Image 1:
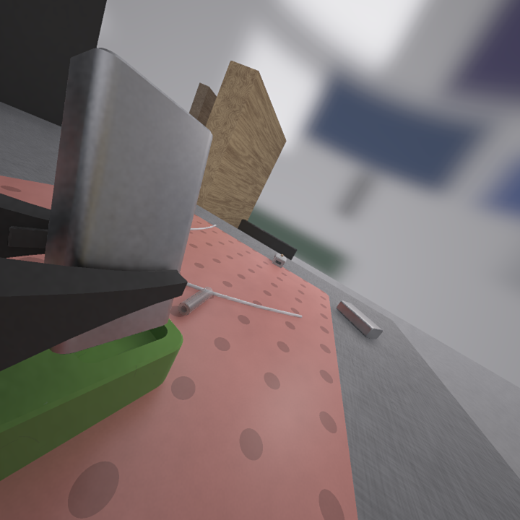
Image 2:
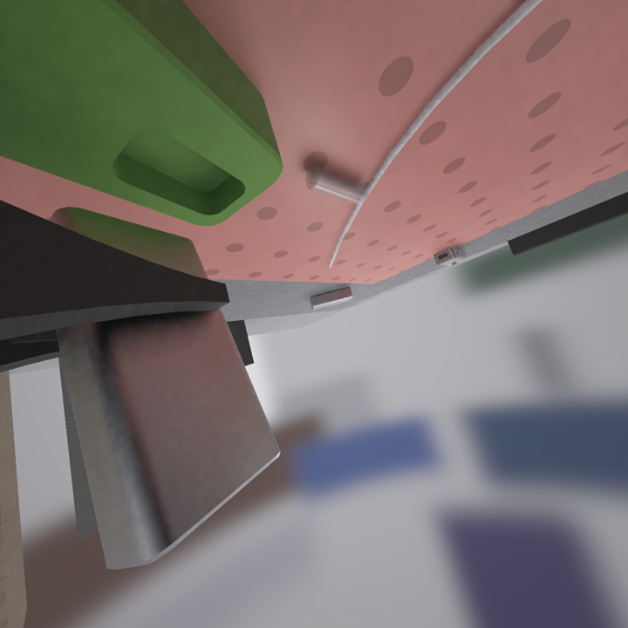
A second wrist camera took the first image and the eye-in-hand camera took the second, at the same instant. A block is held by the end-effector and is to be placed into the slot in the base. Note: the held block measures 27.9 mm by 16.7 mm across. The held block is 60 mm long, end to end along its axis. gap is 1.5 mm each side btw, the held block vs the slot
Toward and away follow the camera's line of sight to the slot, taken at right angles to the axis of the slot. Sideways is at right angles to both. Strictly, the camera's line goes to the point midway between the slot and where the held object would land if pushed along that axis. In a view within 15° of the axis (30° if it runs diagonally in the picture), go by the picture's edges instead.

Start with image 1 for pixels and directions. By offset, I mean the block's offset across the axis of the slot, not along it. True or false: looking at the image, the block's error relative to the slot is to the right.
False

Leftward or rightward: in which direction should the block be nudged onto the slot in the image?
Rightward

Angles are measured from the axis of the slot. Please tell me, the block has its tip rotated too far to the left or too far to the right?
Too far to the right.

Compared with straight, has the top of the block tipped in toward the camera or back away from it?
It has tipped 11.0 degrees back away from the camera.

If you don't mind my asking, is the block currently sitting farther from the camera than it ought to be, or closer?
closer

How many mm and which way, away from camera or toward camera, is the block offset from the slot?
16.3 mm toward the camera.

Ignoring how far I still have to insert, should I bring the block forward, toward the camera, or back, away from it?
I should bring it back.
